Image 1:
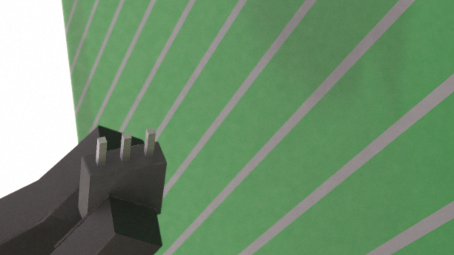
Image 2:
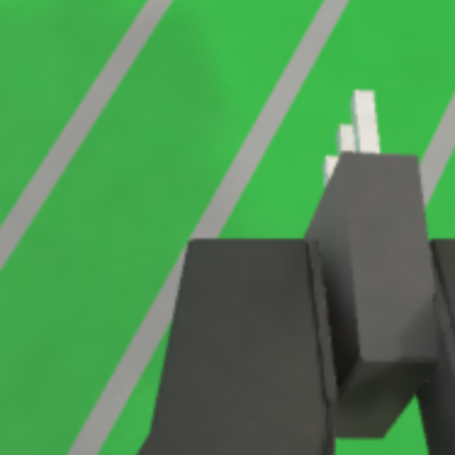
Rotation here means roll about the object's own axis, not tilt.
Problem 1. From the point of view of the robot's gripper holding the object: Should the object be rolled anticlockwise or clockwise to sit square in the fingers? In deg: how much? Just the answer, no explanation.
anticlockwise, 9.2°
